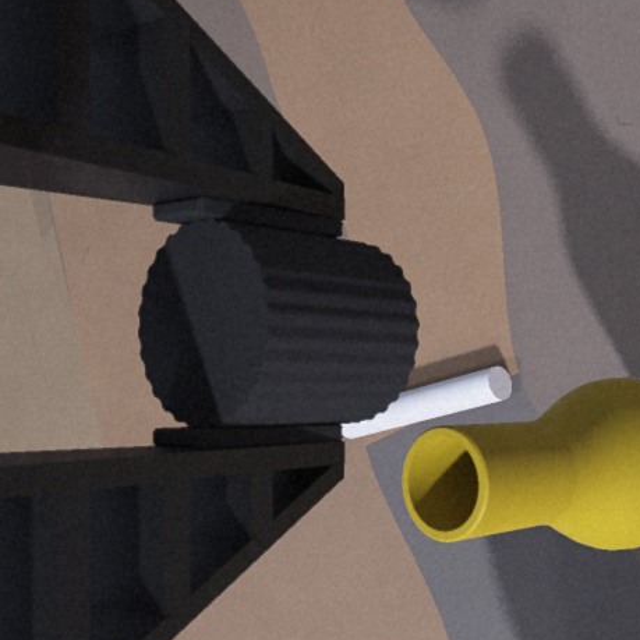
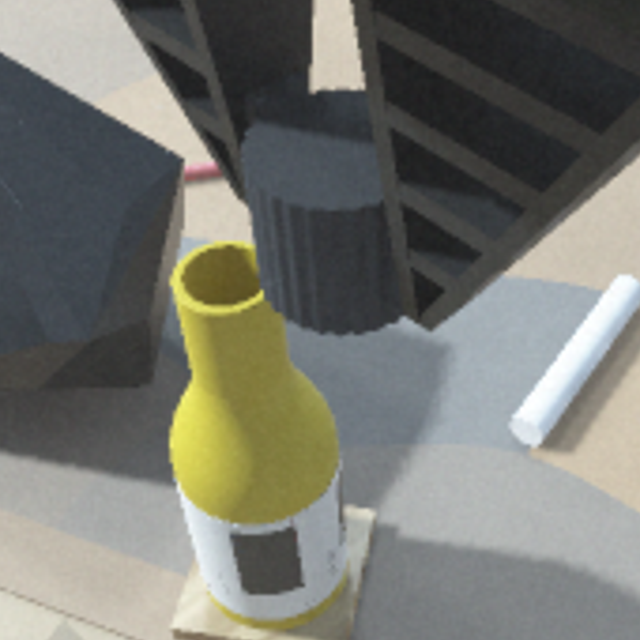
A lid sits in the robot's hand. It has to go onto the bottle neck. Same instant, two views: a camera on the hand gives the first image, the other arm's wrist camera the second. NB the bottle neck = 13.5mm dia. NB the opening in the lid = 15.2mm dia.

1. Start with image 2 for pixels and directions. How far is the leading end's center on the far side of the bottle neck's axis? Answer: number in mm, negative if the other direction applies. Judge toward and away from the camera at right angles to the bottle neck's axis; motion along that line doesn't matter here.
-10.6

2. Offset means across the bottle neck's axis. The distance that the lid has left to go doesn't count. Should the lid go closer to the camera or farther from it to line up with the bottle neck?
Farther

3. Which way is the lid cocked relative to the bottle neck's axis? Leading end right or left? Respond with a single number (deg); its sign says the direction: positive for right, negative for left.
0

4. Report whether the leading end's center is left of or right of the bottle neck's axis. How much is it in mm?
right, 14.5 mm

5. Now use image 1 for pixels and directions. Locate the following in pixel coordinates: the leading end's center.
[353, 332]

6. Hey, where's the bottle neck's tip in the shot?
[442, 483]

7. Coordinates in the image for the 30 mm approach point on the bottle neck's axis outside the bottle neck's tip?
[199, 512]

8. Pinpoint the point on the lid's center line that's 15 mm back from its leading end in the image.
[229, 325]

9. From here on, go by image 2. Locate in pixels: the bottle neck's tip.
[225, 275]

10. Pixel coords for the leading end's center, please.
[345, 272]

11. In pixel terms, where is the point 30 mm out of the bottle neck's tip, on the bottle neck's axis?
[188, 70]

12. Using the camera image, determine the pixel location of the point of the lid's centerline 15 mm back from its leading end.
[338, 169]

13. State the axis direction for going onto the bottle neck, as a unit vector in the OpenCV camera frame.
[0.00, 0.60, 0.80]

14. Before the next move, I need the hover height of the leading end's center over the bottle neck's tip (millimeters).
8.5 mm

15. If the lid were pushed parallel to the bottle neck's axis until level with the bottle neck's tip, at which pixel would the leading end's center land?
[348, 323]

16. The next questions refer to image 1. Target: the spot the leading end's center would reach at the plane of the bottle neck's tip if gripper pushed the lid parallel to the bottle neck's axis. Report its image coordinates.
[411, 336]
